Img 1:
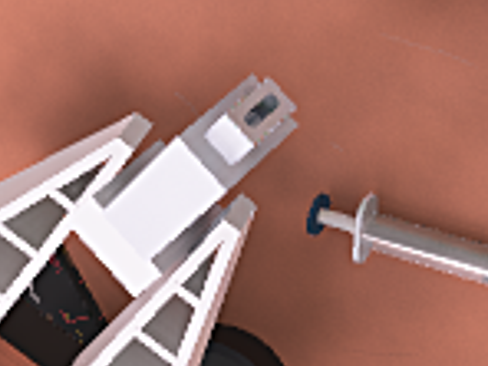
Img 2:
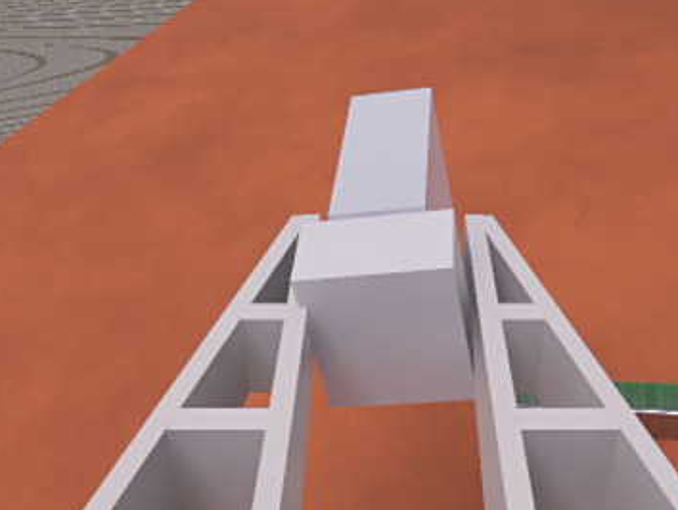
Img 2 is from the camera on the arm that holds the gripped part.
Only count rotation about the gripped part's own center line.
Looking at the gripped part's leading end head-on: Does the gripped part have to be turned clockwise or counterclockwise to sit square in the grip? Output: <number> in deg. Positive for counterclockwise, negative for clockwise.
+10

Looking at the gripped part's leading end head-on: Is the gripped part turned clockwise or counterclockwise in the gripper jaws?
Clockwise

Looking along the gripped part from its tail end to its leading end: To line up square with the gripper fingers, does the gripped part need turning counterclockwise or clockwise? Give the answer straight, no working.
Clockwise
